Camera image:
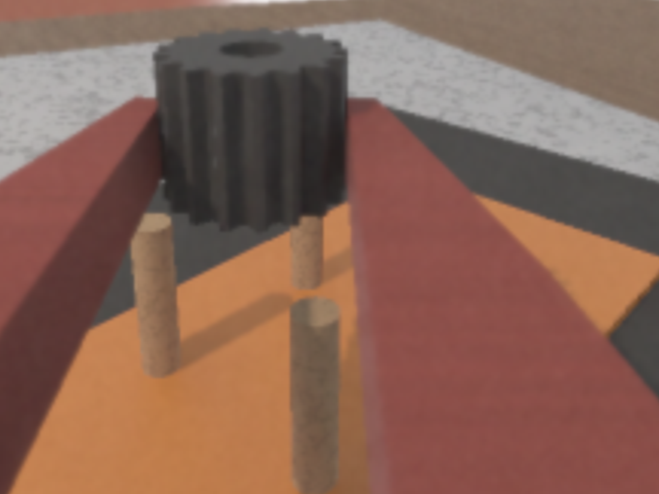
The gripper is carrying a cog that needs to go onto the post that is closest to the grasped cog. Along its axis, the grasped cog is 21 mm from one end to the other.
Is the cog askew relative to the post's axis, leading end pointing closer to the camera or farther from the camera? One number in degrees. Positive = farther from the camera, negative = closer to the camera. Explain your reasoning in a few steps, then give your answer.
If it were straight, the cog would be seen about 65° from end-on
It's seen about 65° from end-on
Its tail end leans 65 - 65 = 0°
Answer: 0
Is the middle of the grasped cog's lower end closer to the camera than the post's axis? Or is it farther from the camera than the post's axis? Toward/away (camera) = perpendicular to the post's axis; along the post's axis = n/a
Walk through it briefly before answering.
Leading end at (256, 189), post at (314, 310)
Gap along the axis ≈ 15.2 mm
Pushed straight on, it lands at (258, 278)
Its miss has a component of 33.8 px farther from the camera
Scale that way ≈ 3.75 px/mm
Offset = 33.8 / 3.75 = 9.0 mm
Answer: Farther
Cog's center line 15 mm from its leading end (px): (253, 92)
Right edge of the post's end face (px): (340, 310)
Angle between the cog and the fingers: 90 deg
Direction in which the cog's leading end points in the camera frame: [-0.01, 0.94, 0.34]
